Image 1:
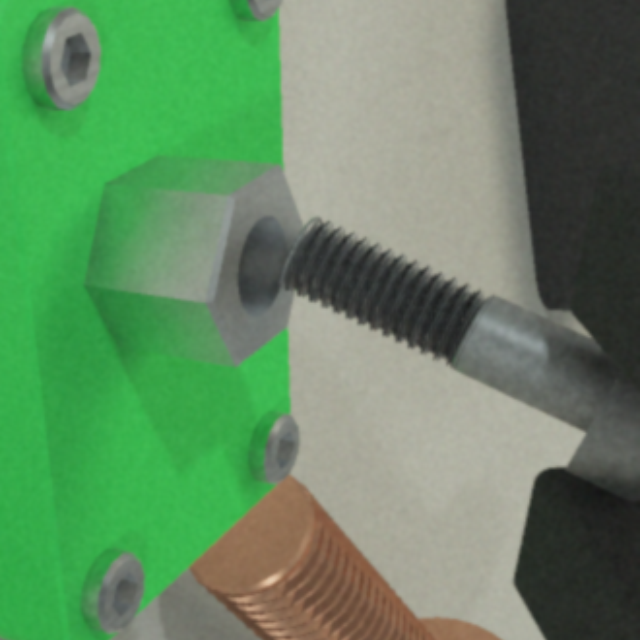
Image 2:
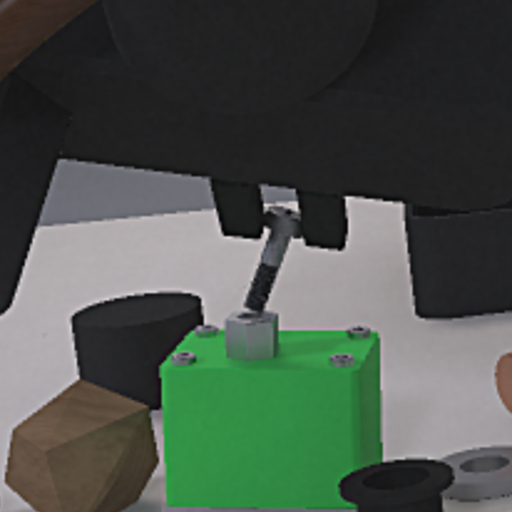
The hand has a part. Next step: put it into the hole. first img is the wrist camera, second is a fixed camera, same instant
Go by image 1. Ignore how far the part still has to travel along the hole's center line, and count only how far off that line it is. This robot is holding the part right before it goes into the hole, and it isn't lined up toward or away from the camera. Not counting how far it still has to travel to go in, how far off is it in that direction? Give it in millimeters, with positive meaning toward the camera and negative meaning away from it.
-3.0 mm
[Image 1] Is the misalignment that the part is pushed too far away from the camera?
Yes
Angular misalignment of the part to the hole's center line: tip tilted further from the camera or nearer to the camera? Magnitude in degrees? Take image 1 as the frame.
12° nearer
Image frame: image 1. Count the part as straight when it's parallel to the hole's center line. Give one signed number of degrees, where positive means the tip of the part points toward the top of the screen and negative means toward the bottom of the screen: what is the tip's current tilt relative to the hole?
18
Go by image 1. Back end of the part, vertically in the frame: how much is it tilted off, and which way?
18°, down
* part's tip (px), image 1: (298,251)
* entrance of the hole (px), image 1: (262,266)
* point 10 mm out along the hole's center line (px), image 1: (396,283)
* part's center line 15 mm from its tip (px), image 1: (493,341)
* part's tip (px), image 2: (253,308)
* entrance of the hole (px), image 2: (251,316)
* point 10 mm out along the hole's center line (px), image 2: (250,280)
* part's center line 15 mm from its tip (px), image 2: (272,257)
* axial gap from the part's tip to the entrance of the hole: 1.1 mm
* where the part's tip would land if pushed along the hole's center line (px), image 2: (253,312)
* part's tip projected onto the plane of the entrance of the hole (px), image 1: (284,249)
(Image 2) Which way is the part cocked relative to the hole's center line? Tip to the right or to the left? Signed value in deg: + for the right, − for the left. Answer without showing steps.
-21
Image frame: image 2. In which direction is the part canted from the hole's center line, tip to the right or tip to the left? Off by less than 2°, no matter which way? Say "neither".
left
